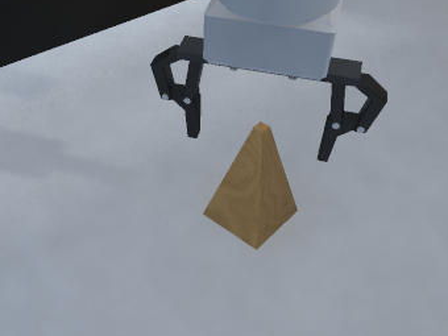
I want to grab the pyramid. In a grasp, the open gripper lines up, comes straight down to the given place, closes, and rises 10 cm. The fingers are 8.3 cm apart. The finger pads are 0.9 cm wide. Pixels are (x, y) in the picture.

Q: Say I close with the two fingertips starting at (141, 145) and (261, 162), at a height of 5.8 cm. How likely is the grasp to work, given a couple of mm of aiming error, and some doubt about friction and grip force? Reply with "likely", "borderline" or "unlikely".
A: unlikely
